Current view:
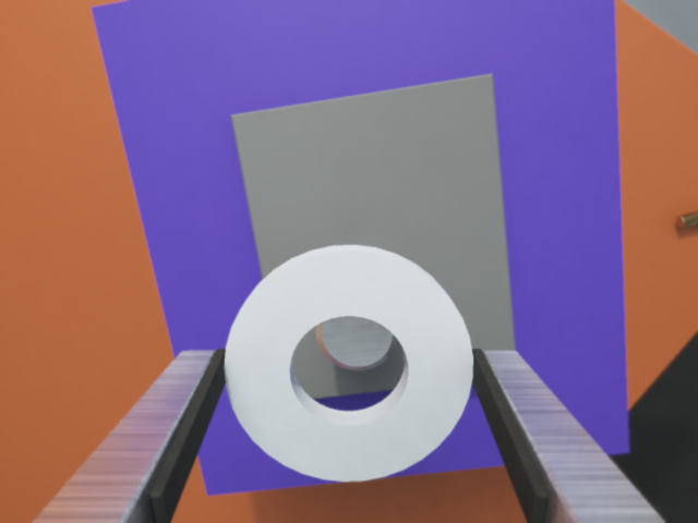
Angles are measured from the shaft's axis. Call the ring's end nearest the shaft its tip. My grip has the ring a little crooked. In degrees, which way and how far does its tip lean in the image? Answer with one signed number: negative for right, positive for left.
3°
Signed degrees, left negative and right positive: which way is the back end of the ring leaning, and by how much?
+3°
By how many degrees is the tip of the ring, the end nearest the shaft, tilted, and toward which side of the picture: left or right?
3° to the left
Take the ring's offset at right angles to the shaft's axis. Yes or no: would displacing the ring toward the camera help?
No
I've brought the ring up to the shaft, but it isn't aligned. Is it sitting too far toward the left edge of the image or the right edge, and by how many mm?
The left edge, 1.4 mm
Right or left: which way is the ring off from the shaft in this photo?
It's off to the left.
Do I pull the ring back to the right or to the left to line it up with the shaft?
right
